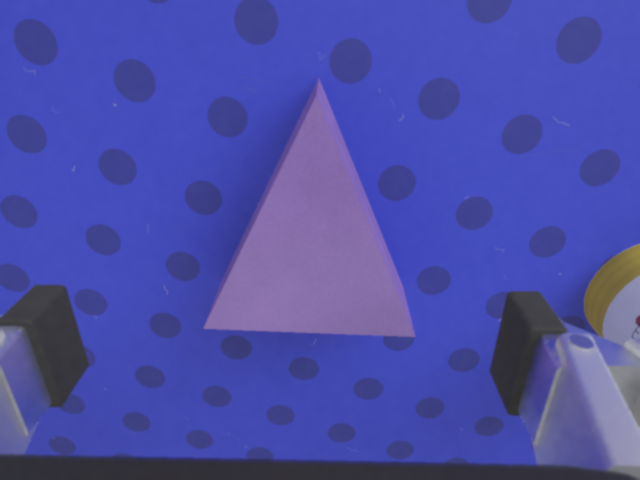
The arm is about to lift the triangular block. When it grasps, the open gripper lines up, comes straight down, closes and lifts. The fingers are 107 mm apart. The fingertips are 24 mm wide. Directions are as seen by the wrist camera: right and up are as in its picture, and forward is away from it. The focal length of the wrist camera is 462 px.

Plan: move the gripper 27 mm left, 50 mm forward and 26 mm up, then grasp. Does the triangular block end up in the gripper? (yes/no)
no
